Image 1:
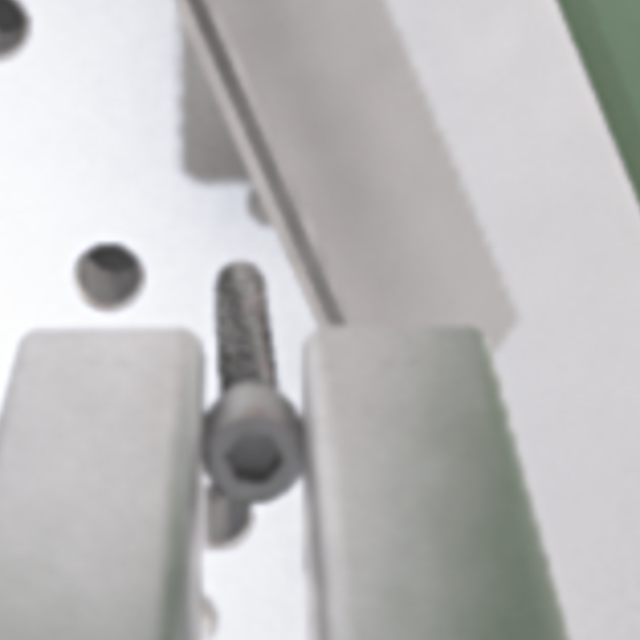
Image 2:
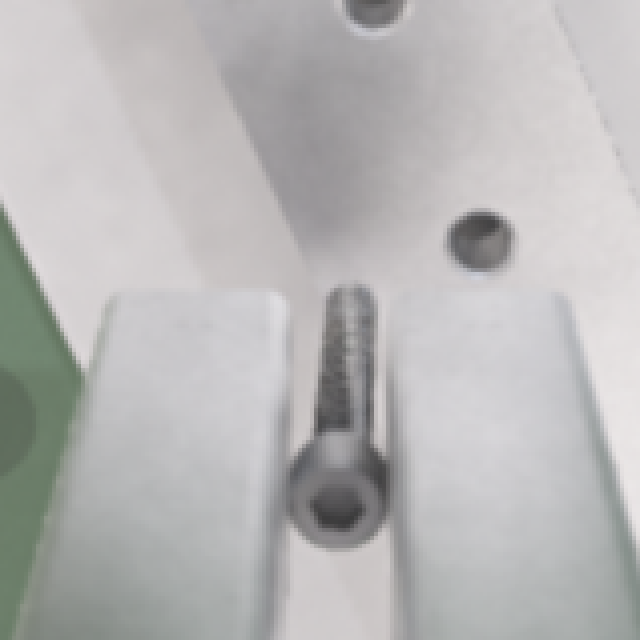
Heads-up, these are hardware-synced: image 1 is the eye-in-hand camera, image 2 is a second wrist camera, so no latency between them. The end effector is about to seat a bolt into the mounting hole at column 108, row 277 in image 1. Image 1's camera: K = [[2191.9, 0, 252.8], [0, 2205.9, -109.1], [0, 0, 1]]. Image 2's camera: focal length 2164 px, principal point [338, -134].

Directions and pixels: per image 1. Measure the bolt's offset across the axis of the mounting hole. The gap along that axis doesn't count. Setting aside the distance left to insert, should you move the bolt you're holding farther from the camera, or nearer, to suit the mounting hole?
Farther
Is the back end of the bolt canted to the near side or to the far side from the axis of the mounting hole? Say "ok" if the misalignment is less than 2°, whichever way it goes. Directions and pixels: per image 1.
ok
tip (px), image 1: [239, 284]
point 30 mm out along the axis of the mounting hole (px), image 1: [77, 452]
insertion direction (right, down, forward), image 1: [0.00, -0.19, 0.98]
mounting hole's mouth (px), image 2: [481, 245]
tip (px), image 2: [352, 305]
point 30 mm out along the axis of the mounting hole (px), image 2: [511, 417]
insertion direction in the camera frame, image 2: [0.00, -0.19, 0.98]
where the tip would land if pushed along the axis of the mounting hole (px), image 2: [351, 270]
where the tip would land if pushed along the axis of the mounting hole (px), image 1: [240, 251]
